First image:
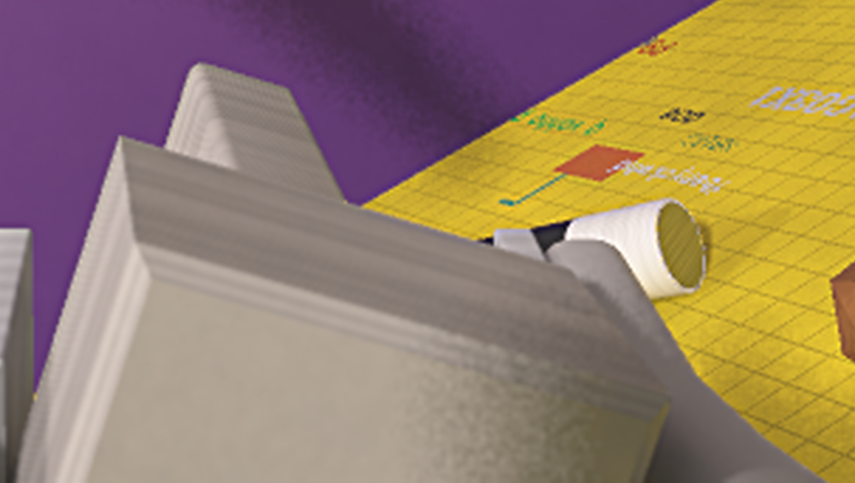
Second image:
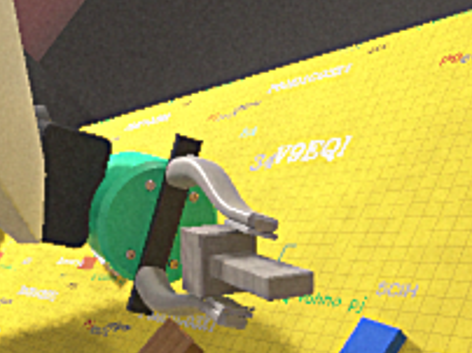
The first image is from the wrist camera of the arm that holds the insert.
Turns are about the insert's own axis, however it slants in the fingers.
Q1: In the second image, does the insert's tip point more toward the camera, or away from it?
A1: toward
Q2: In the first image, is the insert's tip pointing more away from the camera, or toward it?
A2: away
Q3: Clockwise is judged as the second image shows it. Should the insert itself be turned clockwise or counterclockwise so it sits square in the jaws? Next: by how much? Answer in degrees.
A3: clockwise, 18°
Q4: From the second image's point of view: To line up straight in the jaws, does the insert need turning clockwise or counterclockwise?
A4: clockwise
